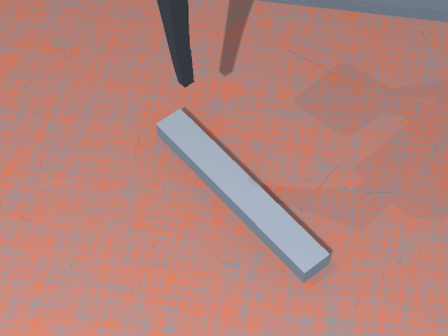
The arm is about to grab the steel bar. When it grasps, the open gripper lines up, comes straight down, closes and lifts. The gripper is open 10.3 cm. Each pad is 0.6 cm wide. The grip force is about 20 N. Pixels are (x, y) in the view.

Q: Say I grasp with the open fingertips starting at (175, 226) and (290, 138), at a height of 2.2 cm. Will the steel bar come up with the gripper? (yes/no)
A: no
